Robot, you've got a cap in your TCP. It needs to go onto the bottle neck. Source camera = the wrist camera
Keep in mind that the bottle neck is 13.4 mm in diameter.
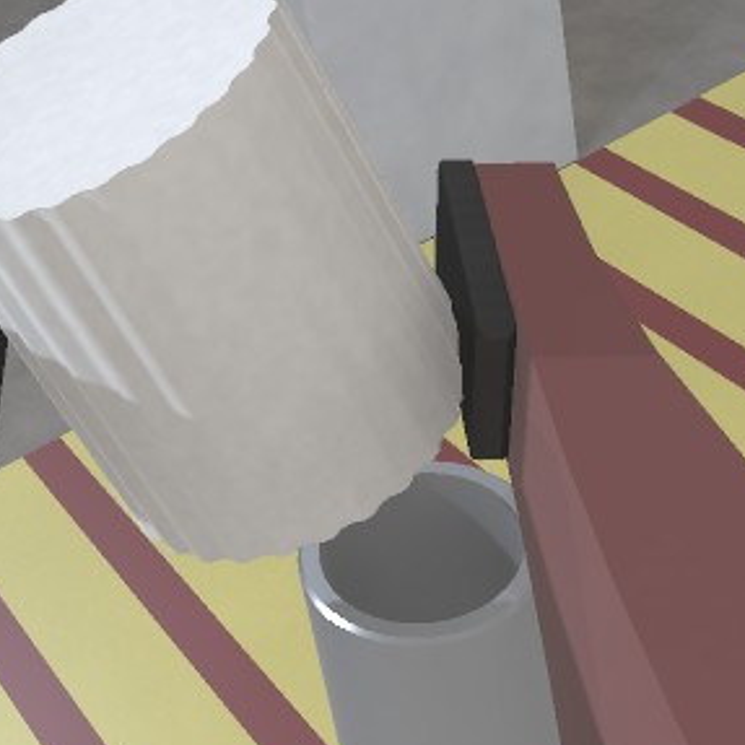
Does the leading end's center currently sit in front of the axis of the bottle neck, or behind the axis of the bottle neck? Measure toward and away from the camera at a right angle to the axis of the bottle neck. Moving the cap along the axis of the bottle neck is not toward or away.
in front
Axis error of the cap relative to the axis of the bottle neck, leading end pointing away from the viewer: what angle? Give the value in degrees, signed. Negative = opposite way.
-1
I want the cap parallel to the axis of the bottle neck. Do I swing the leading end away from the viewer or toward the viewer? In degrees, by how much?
1 degree away
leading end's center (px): (292, 410)
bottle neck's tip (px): (420, 544)
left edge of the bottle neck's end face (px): (297, 565)
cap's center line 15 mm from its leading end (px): (155, 191)
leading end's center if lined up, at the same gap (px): (390, 385)
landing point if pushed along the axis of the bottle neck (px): (327, 568)
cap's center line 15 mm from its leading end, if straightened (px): (239, 167)
